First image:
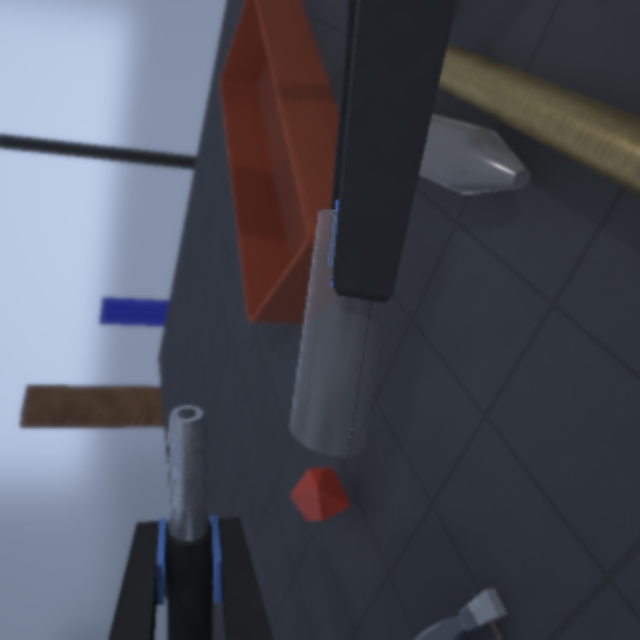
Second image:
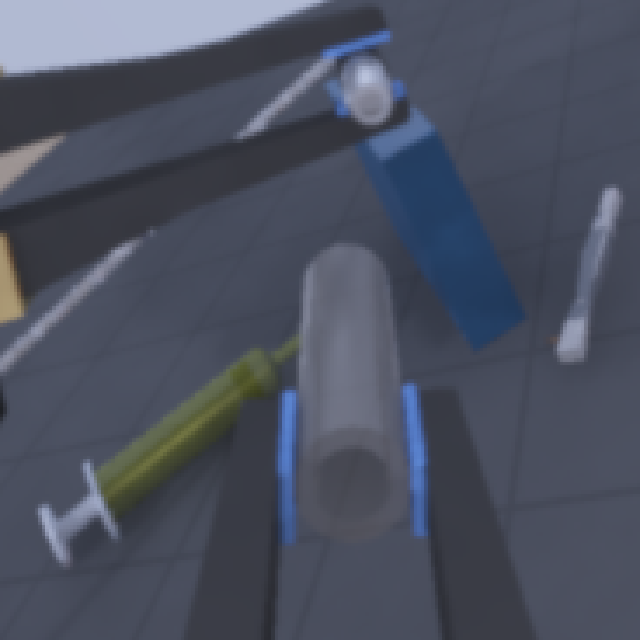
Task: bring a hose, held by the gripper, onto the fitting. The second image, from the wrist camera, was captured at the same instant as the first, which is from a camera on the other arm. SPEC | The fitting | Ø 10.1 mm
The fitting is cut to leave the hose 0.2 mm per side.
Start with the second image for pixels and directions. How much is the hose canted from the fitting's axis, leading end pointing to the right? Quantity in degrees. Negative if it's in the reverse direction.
2

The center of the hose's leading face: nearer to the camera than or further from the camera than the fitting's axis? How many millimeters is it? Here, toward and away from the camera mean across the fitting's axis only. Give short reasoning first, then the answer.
The second image: leading end at [346, 285], fitting at [371, 103]
The first image: leading end at [326, 435], fitting at [187, 413]
Let g be the gap along the axis, d the offset away from the second image's camera, and s the offset to the right in the second image
s ≈ -9.7 mm
In the second image it looks 30.3 mm out along the axis: 0.21 g + 0.97 d + 0.12 s = 30.3
In the first image it looks -5.3 mm out along the axis: 0.89 g - 0.06 d + 0.45 s = -5.3
Solving: g = 1.1 mm, d = 32.2 mm
Answer: 32.2 mm further

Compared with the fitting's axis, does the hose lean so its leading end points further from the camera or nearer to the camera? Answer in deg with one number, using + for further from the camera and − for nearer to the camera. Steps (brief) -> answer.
If it were straight, the hose would be seen about 22° from end-on
It's seen about 29° from end-on
Its rear end leans 29 - 22 = 7° further from the camera, so its leading end points nearer to the camera
Answer: -7

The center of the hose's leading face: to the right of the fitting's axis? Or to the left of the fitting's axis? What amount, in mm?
9.7 mm left
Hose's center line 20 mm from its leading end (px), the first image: [339, 347]
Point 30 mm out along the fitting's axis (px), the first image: [185, 292]
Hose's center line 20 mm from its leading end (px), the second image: [348, 350]
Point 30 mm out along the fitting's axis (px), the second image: [382, 142]
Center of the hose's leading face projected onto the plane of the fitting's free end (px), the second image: [345, 282]
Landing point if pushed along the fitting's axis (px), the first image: [326, 440]
